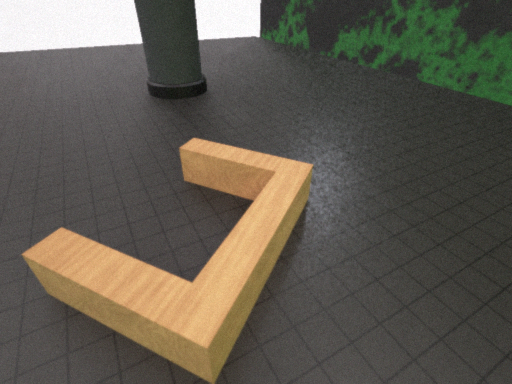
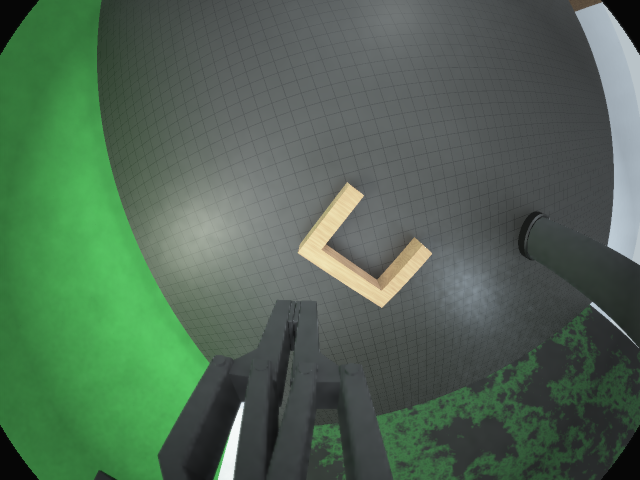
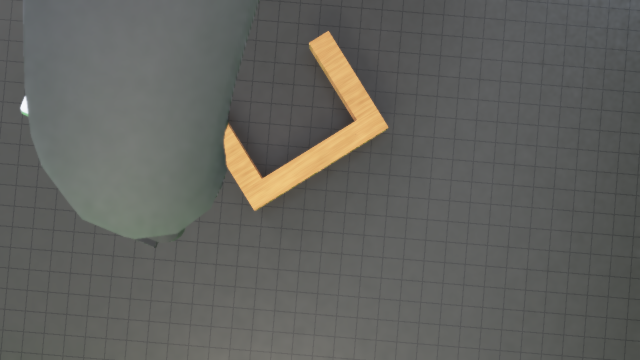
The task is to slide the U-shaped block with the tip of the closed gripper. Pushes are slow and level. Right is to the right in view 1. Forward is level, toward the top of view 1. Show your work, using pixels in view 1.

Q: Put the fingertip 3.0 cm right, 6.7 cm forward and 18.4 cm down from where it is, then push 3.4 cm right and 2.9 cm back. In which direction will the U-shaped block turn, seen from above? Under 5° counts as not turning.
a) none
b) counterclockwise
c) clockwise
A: Center of mass: (219, 225)
Path: (215, 231) to (273, 270)
Looking along the push, its line passes 0.4 cm right of the center of mass.
That leaves almost no lever to turn it.
Answer: a
